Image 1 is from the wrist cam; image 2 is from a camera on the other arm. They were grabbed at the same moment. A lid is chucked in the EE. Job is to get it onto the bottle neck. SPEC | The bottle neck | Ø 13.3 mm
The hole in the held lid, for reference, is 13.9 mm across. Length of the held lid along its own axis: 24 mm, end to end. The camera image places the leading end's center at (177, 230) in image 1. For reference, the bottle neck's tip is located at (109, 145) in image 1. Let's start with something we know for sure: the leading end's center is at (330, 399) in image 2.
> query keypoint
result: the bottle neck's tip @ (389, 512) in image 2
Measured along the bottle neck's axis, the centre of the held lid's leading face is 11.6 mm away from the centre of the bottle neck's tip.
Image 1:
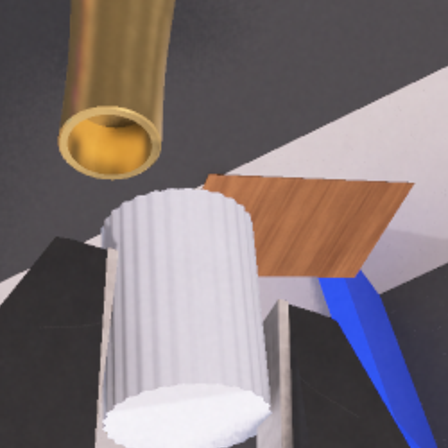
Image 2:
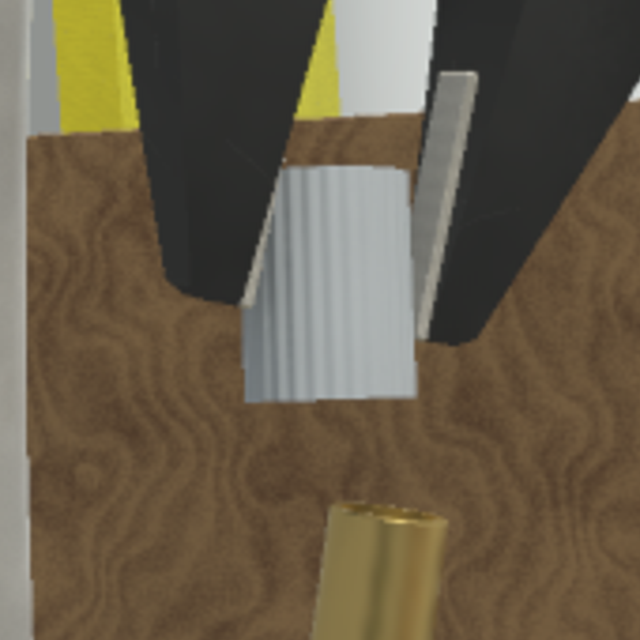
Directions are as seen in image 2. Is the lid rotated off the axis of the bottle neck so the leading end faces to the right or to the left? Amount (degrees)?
Right, 10°

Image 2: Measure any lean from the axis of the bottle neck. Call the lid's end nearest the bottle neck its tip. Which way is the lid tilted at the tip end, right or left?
Right

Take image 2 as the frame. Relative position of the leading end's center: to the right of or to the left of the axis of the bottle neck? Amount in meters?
Left, 0.008 m

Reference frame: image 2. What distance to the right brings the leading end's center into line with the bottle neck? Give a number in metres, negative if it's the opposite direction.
0.008

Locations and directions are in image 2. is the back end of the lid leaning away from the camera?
yes

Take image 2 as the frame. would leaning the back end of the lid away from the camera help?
no

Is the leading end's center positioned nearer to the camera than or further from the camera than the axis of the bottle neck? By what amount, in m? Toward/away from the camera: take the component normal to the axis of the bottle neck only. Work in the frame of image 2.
Nearer, 0.005 m

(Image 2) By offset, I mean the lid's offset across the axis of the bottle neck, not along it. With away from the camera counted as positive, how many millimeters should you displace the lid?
5 mm

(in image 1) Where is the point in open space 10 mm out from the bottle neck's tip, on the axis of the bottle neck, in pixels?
(104, 203)

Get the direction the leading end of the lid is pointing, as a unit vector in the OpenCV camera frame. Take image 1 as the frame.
[-0.09, -0.75, 0.66]

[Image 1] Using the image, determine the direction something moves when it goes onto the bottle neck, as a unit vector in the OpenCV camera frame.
[-0.02, -0.63, 0.78]

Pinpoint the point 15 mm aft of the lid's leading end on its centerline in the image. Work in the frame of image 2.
(326, 261)

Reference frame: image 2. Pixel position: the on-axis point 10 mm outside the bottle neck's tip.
(401, 421)

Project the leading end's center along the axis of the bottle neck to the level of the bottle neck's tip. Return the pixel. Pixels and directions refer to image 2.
(315, 506)

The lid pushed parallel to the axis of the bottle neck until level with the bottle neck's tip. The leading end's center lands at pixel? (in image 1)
(179, 162)
